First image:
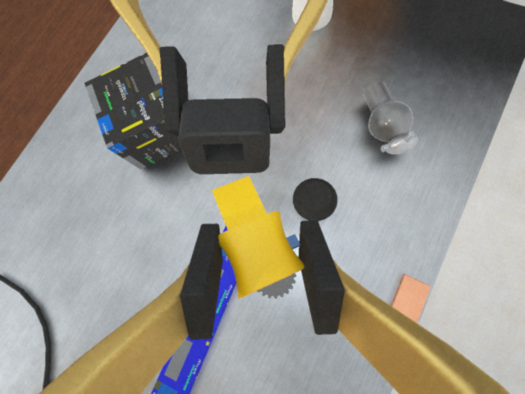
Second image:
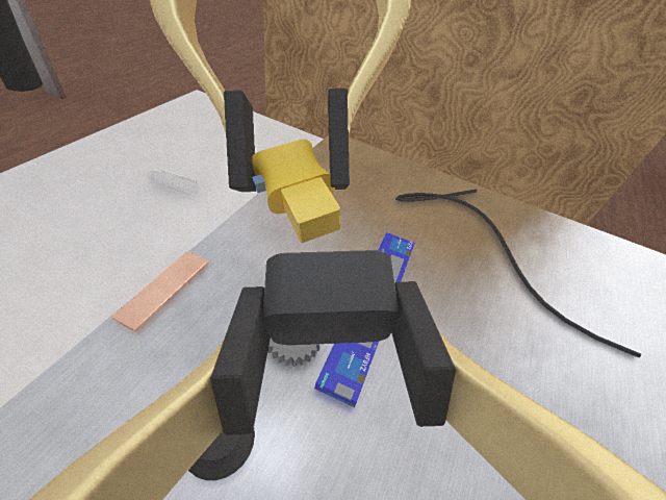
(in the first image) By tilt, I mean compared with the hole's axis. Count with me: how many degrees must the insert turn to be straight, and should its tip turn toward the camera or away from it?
4 degrees, away from the camera.
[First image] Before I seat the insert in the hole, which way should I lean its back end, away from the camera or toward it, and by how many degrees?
Toward the camera, by 4 degrees.
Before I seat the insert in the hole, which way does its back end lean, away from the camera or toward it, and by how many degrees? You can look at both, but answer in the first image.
Away from the camera, by 4 degrees.
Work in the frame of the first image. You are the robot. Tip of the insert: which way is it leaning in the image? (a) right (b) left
b
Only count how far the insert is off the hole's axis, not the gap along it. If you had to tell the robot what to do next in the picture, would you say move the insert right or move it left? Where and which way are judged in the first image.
I'd say move it left.
